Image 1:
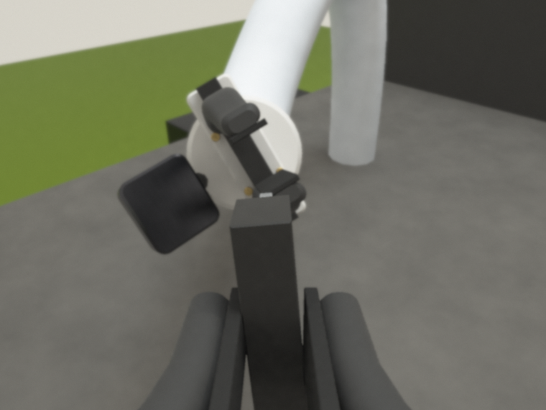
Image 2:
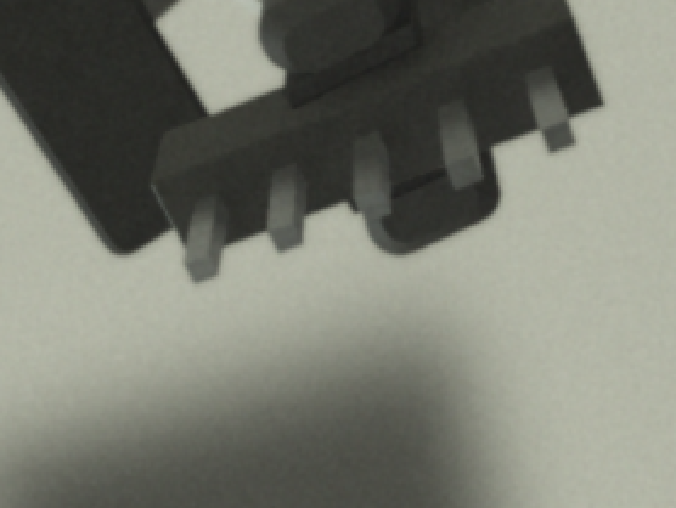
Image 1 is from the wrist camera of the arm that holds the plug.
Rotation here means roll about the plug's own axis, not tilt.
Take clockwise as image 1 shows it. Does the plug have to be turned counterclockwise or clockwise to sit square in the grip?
clockwise
